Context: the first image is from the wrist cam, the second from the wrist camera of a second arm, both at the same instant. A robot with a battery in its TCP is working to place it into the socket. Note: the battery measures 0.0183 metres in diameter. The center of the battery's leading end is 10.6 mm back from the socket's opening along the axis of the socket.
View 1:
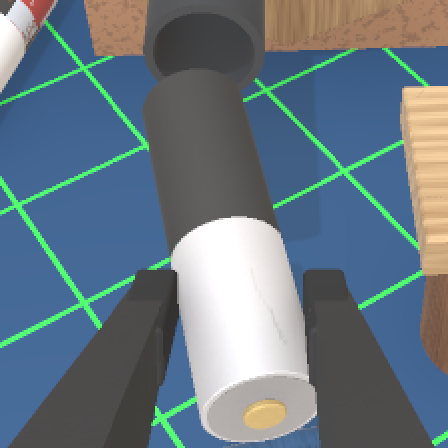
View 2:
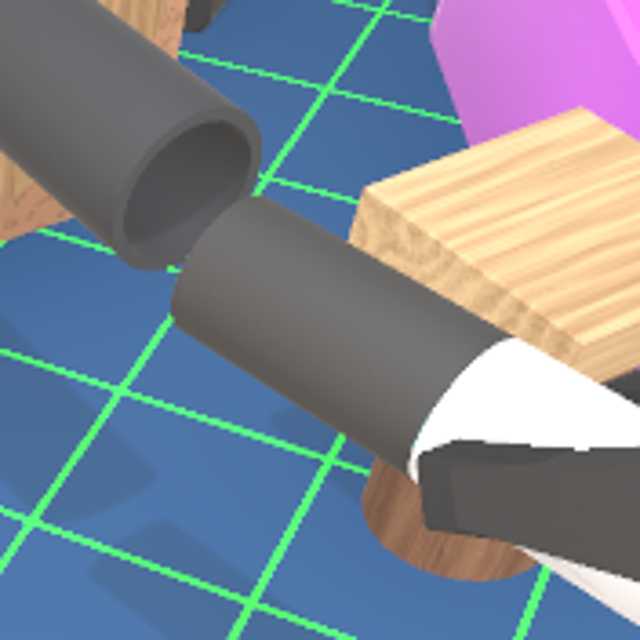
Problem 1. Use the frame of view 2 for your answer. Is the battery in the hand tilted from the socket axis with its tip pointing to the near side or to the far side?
near side

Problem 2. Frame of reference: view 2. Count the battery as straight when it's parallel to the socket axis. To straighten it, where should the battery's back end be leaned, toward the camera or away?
It should be leaned toward the camera.
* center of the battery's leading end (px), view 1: (192, 106)
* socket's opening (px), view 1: (204, 53)
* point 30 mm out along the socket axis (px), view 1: (198, 171)
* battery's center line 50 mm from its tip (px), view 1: (244, 327)
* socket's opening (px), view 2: (187, 192)
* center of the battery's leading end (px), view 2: (221, 263)
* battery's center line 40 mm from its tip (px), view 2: (500, 432)
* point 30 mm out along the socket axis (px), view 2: (346, 323)
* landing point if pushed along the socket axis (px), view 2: (169, 219)
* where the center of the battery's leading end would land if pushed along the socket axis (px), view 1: (194, 68)
